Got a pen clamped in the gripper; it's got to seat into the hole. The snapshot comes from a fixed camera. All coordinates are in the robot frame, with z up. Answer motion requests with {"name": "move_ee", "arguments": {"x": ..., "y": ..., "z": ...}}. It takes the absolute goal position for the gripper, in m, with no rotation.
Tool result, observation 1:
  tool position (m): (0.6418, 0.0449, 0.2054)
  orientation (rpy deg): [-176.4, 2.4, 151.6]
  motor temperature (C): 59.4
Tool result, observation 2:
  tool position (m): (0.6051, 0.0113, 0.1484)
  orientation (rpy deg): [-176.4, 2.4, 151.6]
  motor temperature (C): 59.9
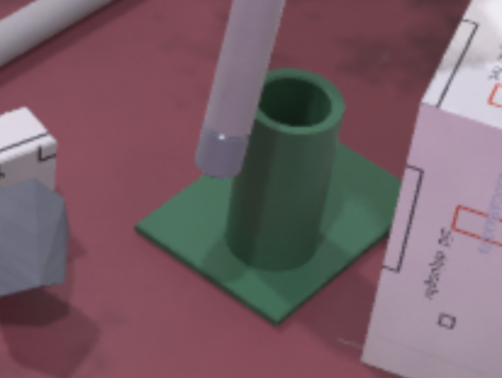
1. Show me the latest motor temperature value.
59.9 C
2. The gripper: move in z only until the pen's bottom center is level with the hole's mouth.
{"name": "move_ee", "arguments": {"x": 0.6051, "y": 0.0113, "z": 0.1462}}
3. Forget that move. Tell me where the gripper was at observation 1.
(0.6418, 0.0449, 0.2054)
